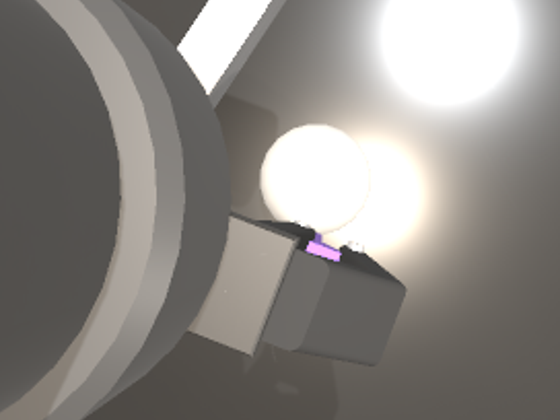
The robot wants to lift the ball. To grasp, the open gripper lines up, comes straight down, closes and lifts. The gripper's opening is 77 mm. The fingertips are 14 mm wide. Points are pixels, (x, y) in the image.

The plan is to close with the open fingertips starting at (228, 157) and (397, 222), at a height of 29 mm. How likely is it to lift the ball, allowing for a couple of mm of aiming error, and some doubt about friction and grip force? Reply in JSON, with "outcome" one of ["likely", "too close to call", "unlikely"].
{"outcome": "likely"}
